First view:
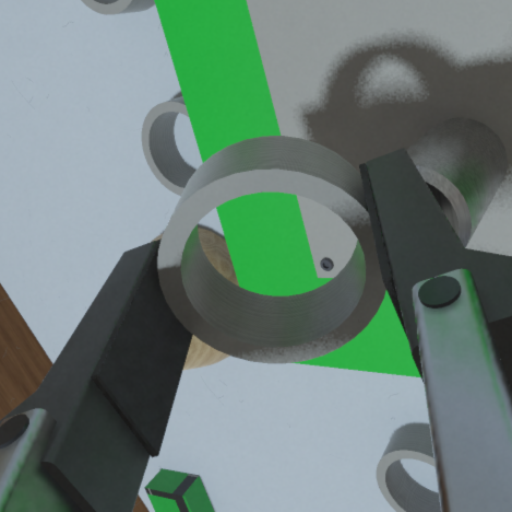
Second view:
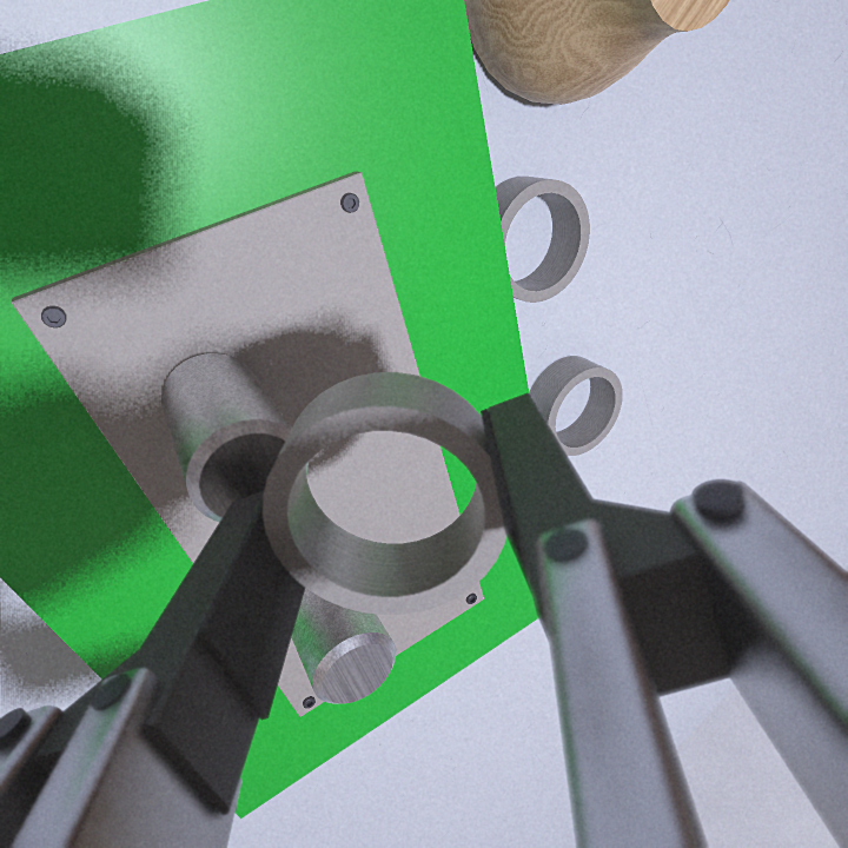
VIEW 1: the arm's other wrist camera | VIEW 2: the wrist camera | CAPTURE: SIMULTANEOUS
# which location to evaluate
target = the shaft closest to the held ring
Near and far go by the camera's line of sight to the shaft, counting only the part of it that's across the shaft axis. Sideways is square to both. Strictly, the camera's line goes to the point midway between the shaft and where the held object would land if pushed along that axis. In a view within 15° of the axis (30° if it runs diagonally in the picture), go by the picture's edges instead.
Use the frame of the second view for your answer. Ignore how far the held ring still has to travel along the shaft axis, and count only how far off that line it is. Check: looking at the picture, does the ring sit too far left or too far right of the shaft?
Too far right

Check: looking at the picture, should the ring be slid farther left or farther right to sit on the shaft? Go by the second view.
Farther left

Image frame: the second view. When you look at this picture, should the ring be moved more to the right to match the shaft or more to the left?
left

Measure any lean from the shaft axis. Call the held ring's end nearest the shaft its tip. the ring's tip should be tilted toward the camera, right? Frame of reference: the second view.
yes

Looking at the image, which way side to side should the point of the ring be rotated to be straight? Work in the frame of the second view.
Left
